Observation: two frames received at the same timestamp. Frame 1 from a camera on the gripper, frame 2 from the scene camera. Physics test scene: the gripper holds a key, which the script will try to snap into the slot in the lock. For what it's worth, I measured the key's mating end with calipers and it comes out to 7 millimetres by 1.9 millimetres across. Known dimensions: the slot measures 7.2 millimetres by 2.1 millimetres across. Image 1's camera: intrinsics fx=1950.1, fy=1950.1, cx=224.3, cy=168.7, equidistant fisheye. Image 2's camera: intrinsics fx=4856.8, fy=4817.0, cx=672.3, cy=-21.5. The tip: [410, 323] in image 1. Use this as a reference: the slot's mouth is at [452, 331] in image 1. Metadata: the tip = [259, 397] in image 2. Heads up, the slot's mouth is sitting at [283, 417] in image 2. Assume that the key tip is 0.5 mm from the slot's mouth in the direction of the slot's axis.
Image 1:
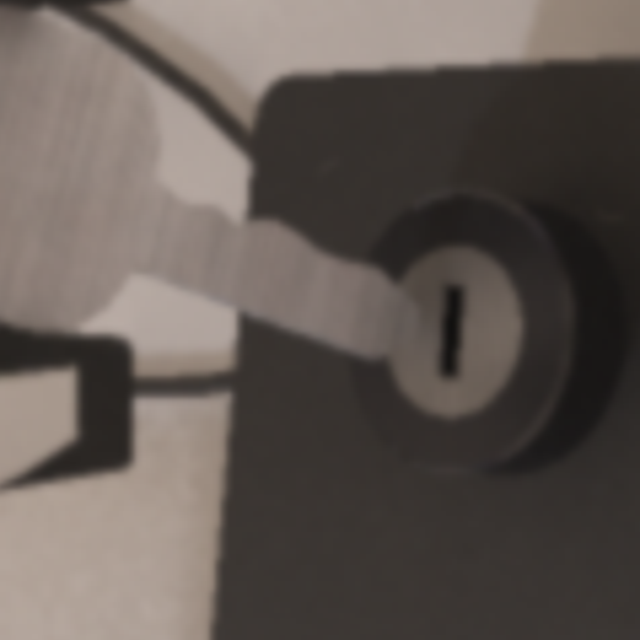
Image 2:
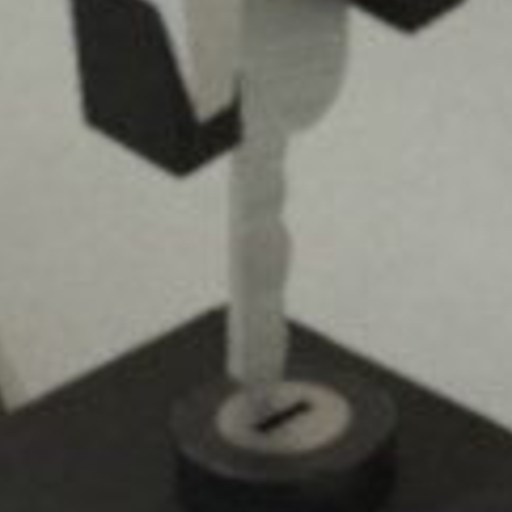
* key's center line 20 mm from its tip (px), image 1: [212, 246]
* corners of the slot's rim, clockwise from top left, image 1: [445, 283], [466, 284], [459, 379], [437, 377]
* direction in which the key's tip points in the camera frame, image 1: [0.76, 0.32, 0.56]
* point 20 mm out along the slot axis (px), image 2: [276, 243]
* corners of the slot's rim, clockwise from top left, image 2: [249, 427], [302, 399], [317, 406], [263, 435]
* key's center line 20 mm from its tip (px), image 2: [262, 204]
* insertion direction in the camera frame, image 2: [0.00, 0.89, 0.45]
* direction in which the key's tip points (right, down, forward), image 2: [-0.03, 0.98, 0.22]
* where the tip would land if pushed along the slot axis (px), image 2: [260, 401]
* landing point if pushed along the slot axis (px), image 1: [414, 323]

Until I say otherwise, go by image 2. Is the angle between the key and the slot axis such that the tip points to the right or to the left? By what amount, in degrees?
left, 3°

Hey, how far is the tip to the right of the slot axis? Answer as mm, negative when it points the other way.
-2.3

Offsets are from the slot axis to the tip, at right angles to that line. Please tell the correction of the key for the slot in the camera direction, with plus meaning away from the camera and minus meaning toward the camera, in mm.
-3.1 mm

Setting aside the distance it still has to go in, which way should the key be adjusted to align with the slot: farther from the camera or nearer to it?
Nearer

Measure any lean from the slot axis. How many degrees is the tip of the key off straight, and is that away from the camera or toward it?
14°, toward the camera

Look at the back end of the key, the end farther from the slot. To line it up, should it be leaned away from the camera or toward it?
Toward it
